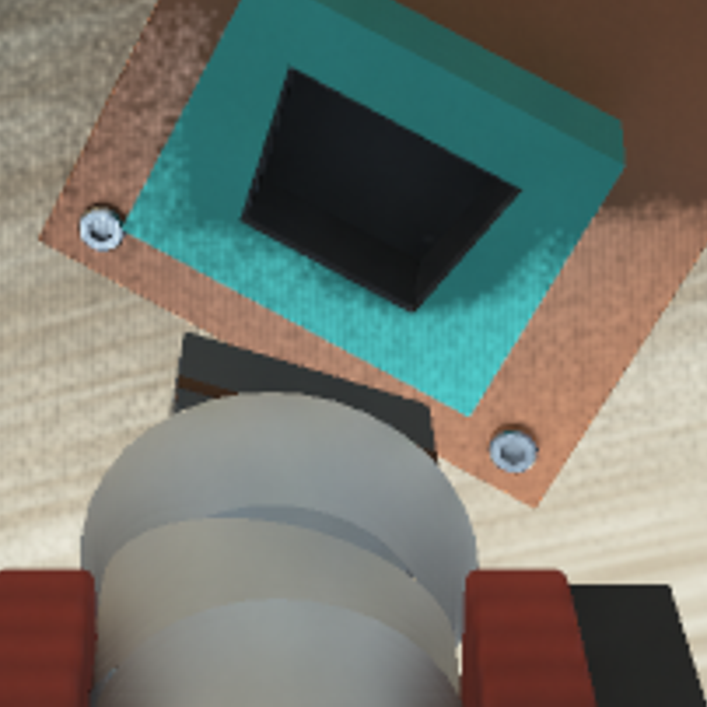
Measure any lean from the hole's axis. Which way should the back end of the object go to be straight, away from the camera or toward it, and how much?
Toward the camera, 1.9 degrees.
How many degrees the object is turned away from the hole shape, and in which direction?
6.8° counterclockwise
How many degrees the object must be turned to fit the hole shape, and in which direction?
6.8° clockwise
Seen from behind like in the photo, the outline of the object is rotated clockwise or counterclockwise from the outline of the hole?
counterclockwise
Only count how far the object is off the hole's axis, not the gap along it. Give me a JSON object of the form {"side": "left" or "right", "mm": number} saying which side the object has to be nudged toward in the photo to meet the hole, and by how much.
{"side": "right", "mm": 1.7}
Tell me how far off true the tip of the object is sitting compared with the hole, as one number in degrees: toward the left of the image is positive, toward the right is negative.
10.0°
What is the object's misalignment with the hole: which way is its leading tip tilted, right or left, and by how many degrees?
Left, 10.0 degrees
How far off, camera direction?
7.8 mm too far from the camera.
